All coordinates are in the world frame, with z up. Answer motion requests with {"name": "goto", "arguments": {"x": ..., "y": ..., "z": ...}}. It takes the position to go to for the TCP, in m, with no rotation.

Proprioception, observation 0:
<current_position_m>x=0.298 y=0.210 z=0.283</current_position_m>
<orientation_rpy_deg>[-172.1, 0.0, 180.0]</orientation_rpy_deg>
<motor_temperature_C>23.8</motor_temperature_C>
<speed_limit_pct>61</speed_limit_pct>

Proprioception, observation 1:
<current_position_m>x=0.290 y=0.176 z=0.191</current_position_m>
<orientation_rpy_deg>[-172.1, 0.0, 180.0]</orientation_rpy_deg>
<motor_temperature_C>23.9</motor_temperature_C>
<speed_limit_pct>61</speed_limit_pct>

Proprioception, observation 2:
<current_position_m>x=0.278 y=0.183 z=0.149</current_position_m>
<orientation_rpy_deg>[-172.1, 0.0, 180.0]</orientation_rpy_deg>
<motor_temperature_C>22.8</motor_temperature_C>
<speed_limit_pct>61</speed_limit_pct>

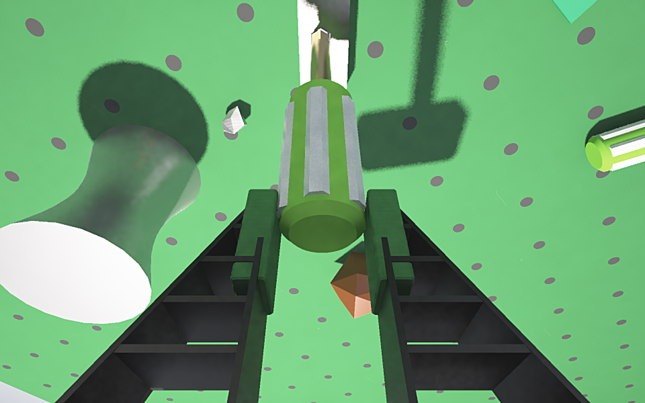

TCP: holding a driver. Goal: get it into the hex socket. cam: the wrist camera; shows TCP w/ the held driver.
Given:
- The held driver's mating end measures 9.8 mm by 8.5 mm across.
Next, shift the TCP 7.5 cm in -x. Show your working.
Now at x=0.278 y=0.183 z=0.149
Move by x=-0.075 y=0.000 z=0.000
x: 0.278 - 0.075 = 0.203
y: 0.183 + 0.000 = 0.183
z: 0.149 + 0.000 = 0.149
Answer: {"name": "goto", "arguments": {"x": 0.203, "y": 0.183, "z": 0.149}}
